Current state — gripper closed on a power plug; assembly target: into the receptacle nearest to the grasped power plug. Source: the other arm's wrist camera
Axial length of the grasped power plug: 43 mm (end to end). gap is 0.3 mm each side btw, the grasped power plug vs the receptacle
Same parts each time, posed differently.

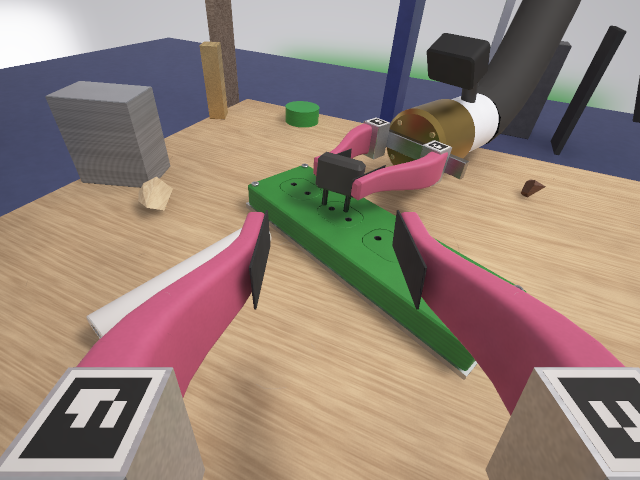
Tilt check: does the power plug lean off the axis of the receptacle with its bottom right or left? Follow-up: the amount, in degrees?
left, 2°

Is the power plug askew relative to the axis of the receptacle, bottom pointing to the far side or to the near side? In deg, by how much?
near side, 2°

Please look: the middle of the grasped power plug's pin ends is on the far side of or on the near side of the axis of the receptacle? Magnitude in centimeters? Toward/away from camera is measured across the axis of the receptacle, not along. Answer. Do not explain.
far side, 0.40 cm

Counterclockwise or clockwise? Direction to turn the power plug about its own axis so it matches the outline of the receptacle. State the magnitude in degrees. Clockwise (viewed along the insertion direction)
clockwise, 24°
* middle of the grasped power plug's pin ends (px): (334, 207)
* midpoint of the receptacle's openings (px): (339, 213)
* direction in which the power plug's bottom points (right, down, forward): [-0.10, 0.79, 0.61]

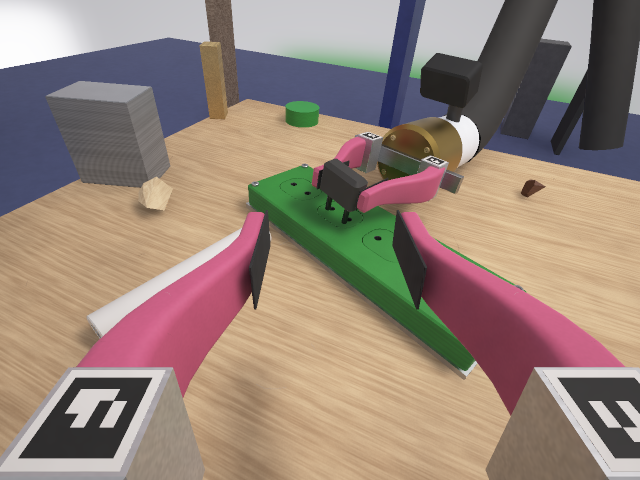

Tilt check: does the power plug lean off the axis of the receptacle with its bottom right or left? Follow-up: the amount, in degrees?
left, 5°

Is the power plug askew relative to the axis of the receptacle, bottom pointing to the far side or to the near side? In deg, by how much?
far side, 5°

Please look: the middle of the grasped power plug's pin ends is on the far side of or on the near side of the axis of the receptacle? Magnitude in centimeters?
near side, 0.61 cm

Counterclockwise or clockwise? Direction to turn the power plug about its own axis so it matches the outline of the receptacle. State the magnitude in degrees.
counterclockwise, 1°
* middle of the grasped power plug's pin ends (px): (335, 215)
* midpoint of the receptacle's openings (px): (339, 213)
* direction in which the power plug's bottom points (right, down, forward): [-0.13, 0.70, 0.70]

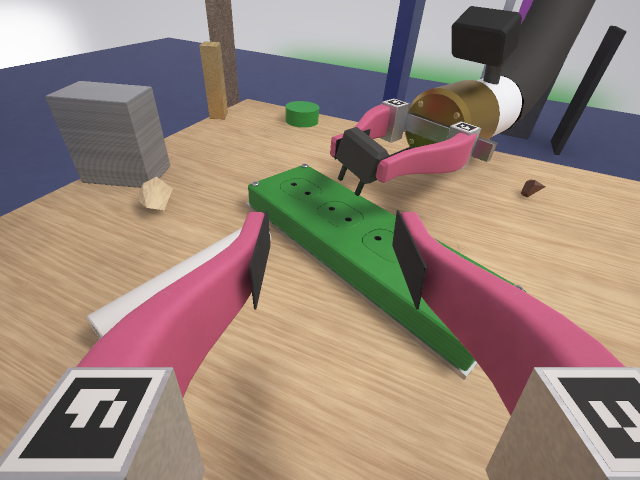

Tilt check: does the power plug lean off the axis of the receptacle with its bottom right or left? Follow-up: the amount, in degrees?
left, 12°

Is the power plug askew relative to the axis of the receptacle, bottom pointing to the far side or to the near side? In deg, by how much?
far side, 9°

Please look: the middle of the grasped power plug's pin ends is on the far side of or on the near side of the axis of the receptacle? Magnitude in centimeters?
far side, 0.48 cm

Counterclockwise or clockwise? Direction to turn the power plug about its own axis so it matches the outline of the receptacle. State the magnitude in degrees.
clockwise, 1°
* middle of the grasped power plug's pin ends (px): (348, 186)
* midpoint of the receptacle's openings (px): (339, 213)
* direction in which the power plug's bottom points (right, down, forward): [-0.24, 0.63, 0.74]

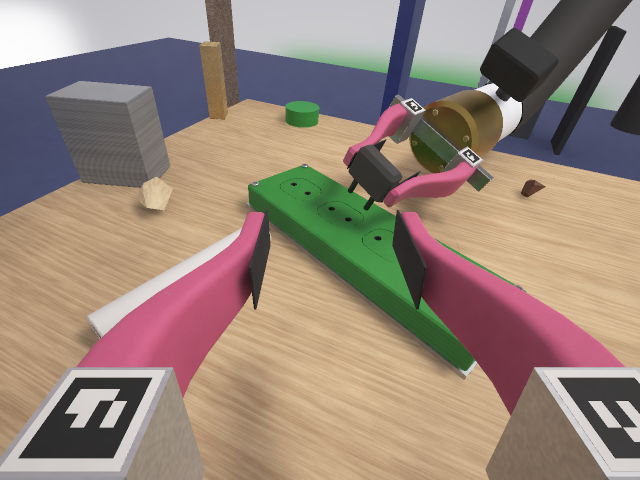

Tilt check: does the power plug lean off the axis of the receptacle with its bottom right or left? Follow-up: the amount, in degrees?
left, 17°

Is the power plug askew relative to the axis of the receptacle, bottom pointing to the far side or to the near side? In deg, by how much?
far side, 14°

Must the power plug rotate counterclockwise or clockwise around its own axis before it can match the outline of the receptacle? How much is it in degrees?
clockwise, 1°
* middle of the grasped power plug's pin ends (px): (357, 200)
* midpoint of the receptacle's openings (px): (339, 213)
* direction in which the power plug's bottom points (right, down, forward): [-0.30, 0.54, 0.79]
